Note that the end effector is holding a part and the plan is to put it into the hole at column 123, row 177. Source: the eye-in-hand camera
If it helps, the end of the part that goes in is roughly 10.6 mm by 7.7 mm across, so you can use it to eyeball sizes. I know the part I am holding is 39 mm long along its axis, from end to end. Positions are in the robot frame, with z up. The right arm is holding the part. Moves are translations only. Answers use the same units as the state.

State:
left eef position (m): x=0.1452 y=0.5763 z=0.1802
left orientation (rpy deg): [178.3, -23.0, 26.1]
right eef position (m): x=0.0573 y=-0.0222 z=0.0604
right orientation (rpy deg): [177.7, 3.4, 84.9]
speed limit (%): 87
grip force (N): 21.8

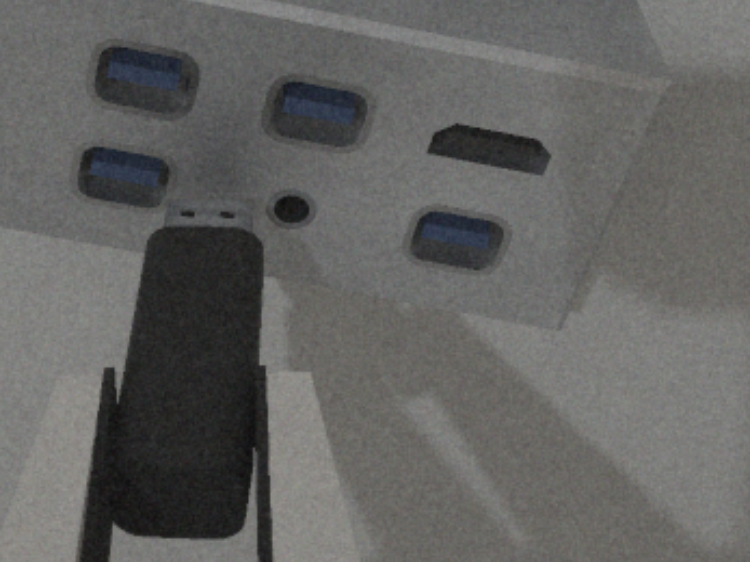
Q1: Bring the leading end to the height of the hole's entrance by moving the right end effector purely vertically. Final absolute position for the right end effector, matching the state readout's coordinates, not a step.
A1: x=0.0573 y=-0.0222 z=0.0559
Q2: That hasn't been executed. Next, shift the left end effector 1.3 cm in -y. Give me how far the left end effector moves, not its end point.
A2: x=0.0000 y=-0.0130 z=0.0000
